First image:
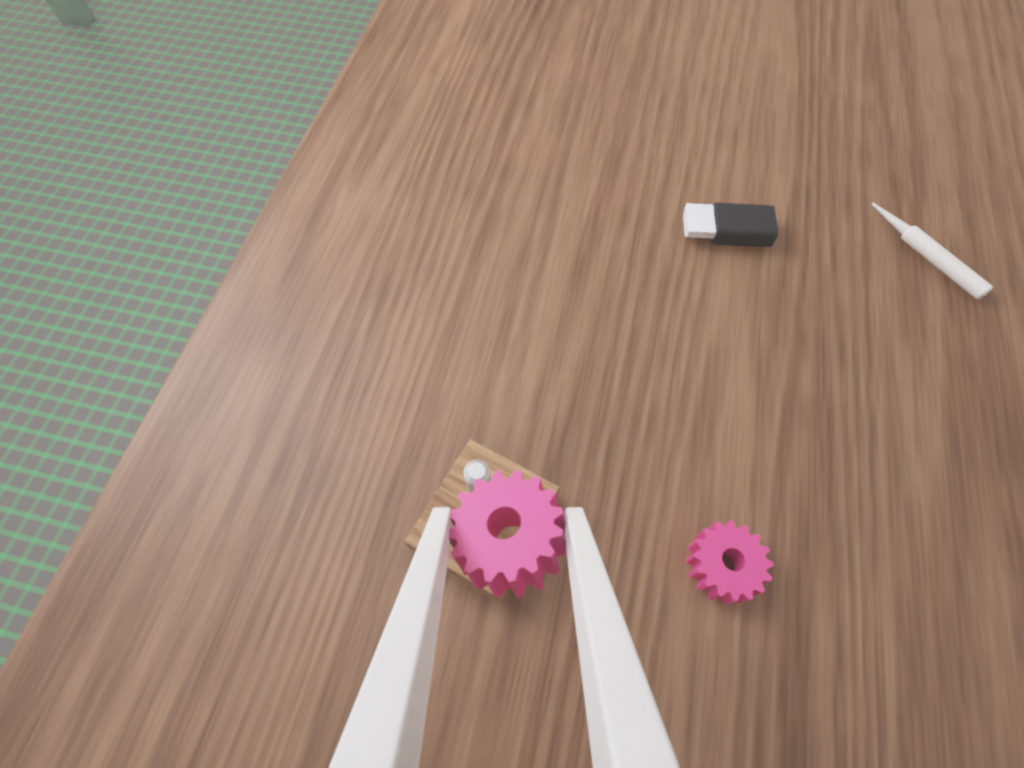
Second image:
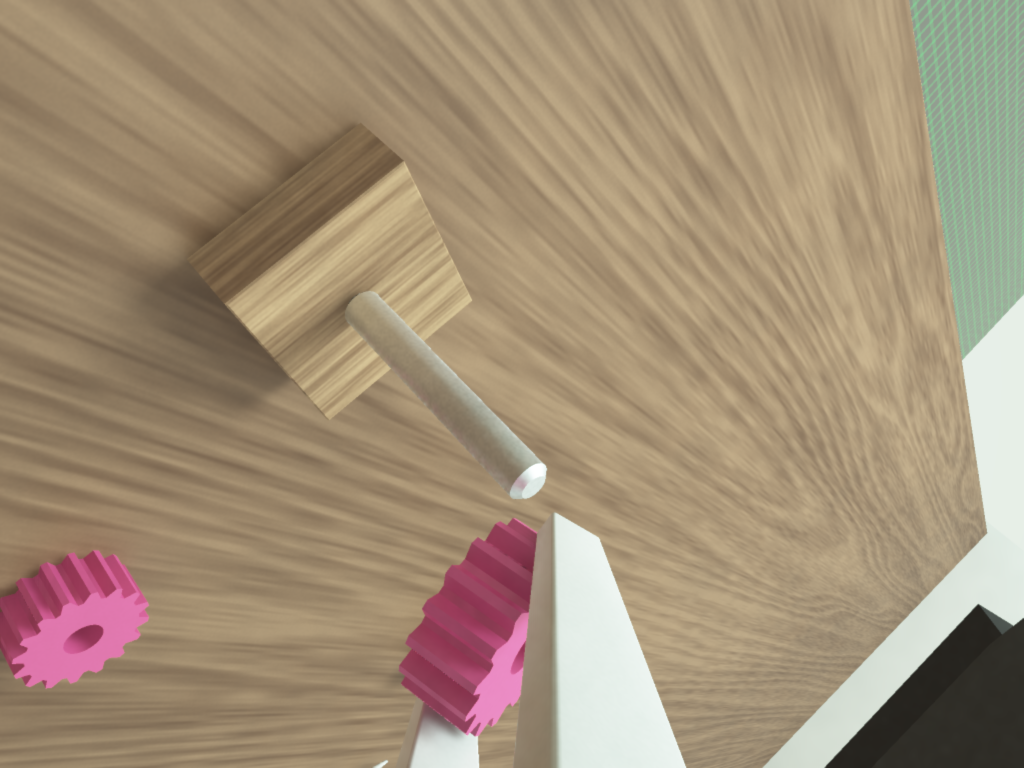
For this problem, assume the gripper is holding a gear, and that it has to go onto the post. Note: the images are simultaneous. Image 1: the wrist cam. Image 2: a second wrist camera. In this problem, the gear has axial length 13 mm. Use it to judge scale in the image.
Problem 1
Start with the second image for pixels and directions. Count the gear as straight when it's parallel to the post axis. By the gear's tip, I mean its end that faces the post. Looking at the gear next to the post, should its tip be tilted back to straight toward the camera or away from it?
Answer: Its tip should be tilted back away from the camera.

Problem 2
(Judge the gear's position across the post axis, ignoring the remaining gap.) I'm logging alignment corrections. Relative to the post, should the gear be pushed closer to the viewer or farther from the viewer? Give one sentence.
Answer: It should be pushed farther from the viewer.

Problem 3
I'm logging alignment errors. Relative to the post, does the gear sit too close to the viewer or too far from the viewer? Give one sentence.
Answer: It sits too close to the viewer.

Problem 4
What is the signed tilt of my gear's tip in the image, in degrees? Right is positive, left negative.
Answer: -14°
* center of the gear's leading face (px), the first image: (512, 541)
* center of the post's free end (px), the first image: (476, 470)
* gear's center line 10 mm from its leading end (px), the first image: (505, 527)
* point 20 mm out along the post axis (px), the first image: (472, 449)
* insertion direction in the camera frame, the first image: [0.00, 0.45, 0.89]
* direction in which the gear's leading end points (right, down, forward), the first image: [0.17, 0.60, 0.78]
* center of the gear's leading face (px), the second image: (464, 603)
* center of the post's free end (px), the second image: (533, 487)
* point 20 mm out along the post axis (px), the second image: (604, 561)
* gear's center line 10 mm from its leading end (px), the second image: (513, 637)
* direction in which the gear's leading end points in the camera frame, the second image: [-0.80, -0.47, 0.37]
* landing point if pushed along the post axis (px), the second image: (410, 539)
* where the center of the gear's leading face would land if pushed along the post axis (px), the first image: (512, 552)

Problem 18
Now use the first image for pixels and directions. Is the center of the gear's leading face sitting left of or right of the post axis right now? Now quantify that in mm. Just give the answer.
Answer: right, 11.7 mm

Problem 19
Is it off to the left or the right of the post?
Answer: right
